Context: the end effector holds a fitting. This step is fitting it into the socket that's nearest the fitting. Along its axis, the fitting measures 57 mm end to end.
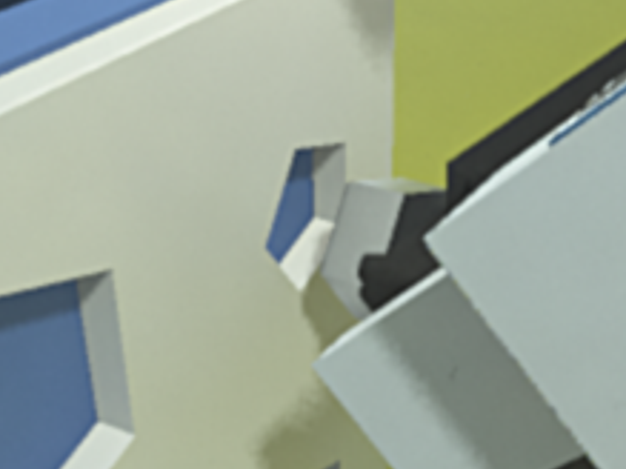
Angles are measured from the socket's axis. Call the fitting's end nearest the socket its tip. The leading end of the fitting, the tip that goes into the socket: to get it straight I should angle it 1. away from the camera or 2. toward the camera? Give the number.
2

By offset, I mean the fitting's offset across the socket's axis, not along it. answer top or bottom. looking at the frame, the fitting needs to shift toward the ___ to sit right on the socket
top

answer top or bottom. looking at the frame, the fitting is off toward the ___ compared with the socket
bottom

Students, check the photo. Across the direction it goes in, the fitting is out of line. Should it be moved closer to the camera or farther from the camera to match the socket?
Closer

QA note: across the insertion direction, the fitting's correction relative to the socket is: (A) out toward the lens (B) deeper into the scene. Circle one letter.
A

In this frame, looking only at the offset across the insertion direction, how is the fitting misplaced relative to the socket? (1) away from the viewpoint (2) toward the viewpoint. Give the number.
1
